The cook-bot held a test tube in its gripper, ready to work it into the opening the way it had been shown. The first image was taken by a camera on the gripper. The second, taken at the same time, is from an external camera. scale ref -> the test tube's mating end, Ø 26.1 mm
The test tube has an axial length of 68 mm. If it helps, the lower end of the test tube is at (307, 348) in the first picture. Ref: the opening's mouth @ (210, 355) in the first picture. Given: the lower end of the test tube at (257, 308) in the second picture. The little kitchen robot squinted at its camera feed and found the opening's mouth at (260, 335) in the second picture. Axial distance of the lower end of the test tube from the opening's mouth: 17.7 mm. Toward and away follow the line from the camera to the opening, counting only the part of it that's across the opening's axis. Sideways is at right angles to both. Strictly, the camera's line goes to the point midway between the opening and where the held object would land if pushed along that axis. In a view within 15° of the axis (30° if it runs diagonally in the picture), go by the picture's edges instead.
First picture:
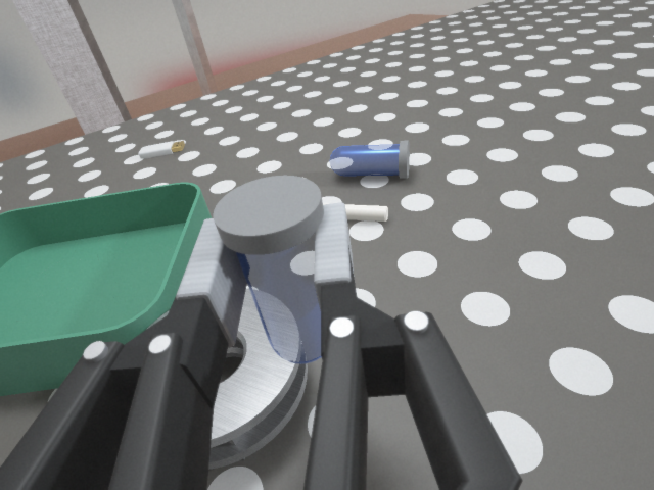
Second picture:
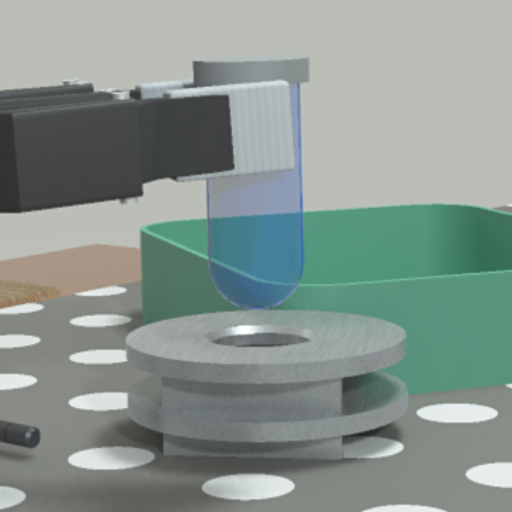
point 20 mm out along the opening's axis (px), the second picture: (259, 270)
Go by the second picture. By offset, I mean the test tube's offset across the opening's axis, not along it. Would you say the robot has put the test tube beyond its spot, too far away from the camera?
No
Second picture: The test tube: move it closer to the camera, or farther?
Farther
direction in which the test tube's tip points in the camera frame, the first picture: [0.15, 0.78, 0.61]
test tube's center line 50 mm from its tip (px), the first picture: (280, 251)
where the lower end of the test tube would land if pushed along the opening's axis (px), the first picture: (314, 374)
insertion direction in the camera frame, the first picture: [0.15, 0.78, 0.61]
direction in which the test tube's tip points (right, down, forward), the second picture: [0.03, 1.00, 0.09]
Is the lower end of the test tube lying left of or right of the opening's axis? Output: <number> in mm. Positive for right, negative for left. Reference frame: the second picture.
-0.8
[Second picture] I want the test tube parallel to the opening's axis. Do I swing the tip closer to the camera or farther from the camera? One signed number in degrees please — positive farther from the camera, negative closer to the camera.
0
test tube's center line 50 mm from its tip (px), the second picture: (252, 125)
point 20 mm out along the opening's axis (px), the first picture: (195, 327)
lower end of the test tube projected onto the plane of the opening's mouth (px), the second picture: (258, 372)
